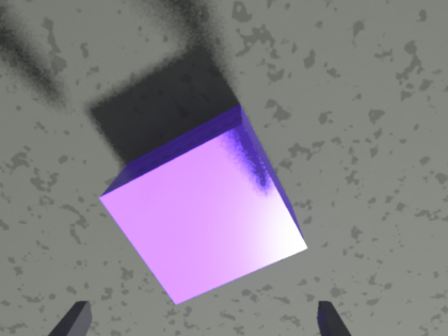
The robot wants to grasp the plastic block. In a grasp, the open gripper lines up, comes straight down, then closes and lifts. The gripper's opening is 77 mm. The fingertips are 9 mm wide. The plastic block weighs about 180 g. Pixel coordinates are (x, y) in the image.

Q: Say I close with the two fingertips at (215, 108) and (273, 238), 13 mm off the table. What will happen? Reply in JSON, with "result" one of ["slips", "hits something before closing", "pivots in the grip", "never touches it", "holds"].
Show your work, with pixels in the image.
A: Way in: clear.
The fingers overlap it by 33 mm from their tips.
Width at the pads: 63 mm
Once gripped, the pads press on it head-on.
Weight: about 180 g
Center of mass: (208, 201), 21 mm horizontally from the middle of where it's gripped
The pads can hold that.
Answer: {"result": "holds"}
